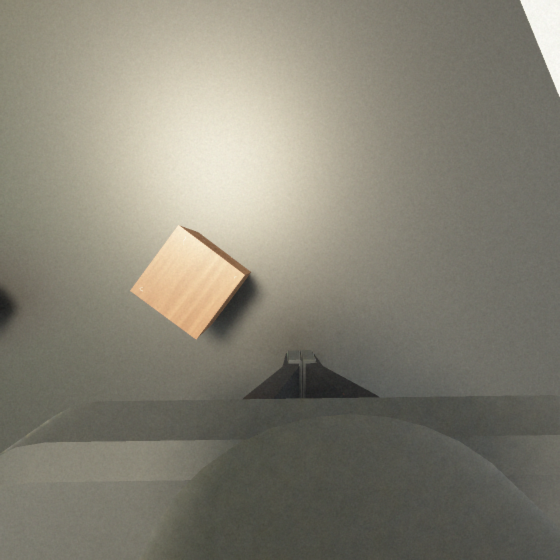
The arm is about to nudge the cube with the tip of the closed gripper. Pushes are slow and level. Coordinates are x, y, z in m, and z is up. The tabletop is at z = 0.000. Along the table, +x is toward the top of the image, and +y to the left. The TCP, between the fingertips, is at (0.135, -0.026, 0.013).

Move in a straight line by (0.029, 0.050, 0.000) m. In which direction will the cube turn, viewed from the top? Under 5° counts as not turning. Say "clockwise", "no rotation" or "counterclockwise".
clockwise

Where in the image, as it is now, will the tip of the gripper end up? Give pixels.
(196, 316)

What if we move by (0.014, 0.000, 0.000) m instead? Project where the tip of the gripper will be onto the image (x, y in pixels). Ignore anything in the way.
(300, 346)

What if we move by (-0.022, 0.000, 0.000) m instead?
(299, 417)
